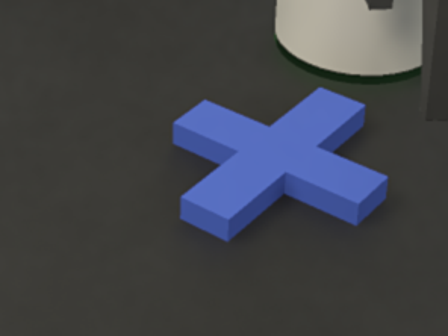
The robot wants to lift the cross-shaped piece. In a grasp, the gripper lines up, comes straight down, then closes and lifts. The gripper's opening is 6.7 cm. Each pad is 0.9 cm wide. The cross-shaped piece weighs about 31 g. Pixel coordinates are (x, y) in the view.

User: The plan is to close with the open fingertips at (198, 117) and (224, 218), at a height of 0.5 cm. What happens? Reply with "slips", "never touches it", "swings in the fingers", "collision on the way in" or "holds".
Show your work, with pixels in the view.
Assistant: Way in: a finger hits the cross-shaped piece at (235, 208).
Answer: collision on the way in
